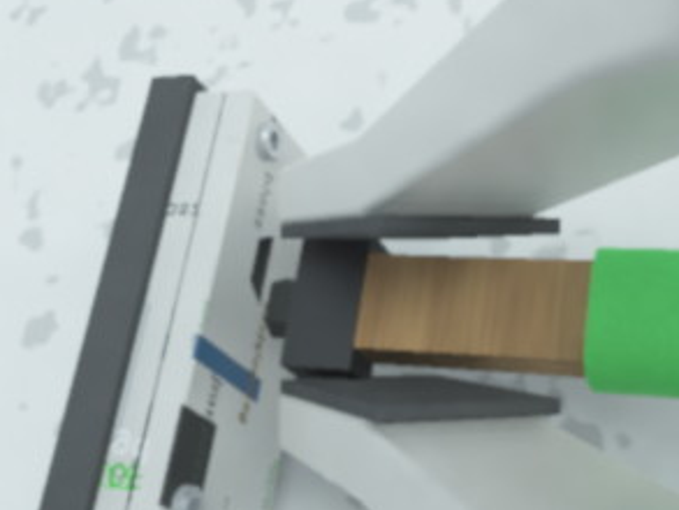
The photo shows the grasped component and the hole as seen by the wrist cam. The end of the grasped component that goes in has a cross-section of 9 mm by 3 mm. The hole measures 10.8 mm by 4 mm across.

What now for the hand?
Swing the grasped component's tail end 2 degrees toward the camera, pivoting on its tip. Twist it 3 degrees clockwise, as seen from its tail end. Move the grasped component 5.7 mm up in the image and 2.1 mm away from the camera. Then push it straight in.

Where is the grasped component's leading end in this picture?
(271, 304)

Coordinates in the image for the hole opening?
(260, 264)

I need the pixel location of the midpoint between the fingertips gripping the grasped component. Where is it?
(358, 307)

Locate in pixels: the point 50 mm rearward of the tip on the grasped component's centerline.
(625, 321)

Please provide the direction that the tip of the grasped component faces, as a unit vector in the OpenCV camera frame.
[-0.93, -0.03, 0.37]

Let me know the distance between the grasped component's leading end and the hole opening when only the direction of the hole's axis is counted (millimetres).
2.9 mm

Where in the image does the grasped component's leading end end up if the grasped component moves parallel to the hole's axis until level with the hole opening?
(253, 304)

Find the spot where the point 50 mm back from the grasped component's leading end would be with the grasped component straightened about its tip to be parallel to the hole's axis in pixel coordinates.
(623, 311)

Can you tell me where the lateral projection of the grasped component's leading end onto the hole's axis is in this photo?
(278, 264)
